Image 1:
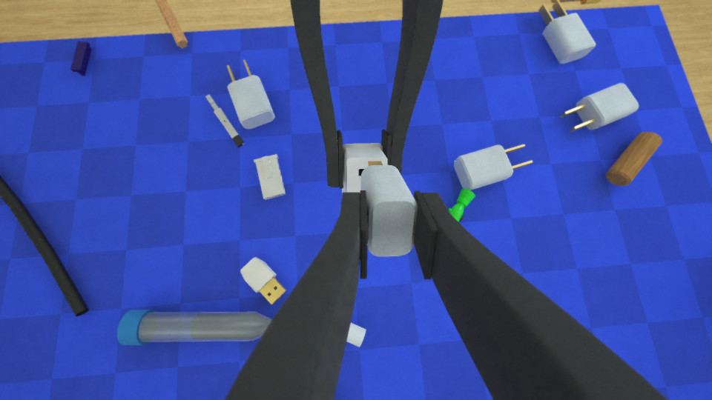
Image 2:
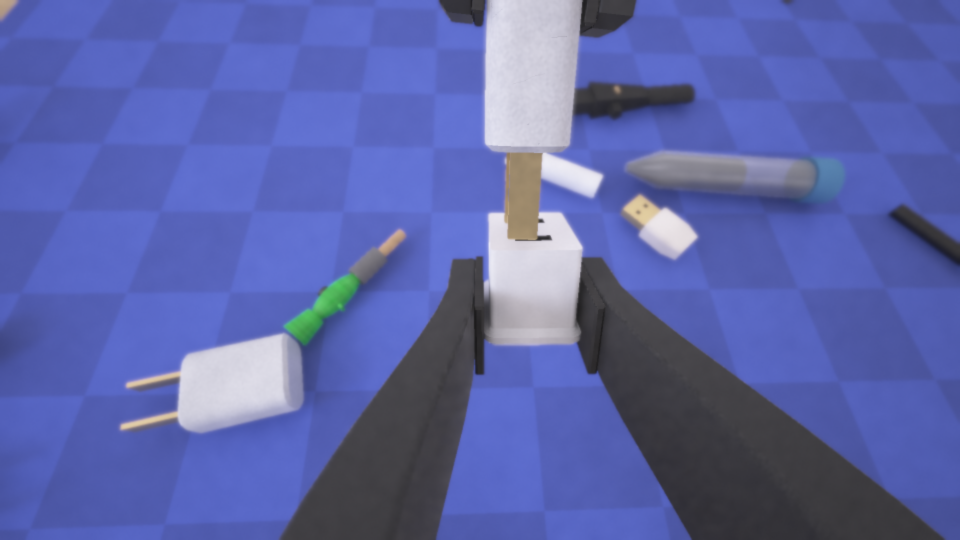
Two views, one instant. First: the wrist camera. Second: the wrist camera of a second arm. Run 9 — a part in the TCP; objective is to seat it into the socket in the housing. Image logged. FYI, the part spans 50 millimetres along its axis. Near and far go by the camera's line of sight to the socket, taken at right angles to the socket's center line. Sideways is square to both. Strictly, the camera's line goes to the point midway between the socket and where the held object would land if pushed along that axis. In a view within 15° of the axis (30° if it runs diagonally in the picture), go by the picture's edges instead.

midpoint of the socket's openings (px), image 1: (366, 184)
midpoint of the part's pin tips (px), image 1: (373, 174)
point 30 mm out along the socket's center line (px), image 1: (376, 211)
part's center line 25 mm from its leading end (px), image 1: (381, 197)
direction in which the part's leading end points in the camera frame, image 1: [-0.07, -0.44, 0.89]
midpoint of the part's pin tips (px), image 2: (519, 230)
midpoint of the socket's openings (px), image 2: (530, 229)
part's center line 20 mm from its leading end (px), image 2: (523, 138)
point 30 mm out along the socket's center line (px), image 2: (535, 93)
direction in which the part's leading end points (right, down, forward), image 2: [-0.01, 0.93, 0.37]
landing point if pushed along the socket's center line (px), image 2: (519, 236)
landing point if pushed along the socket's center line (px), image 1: (373, 173)
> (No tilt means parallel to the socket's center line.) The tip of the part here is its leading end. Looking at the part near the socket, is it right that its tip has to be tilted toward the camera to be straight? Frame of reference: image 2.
No
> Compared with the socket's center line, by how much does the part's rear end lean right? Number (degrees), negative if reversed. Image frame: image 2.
+1
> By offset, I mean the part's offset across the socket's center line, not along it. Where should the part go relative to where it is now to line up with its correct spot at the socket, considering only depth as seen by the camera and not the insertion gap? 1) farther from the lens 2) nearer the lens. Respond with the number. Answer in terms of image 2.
1
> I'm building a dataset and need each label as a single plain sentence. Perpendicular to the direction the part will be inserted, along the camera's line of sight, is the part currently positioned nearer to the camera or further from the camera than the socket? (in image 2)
It is positioned nearer to the camera.
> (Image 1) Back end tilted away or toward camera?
away
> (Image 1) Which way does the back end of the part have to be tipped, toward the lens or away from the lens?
Toward the lens
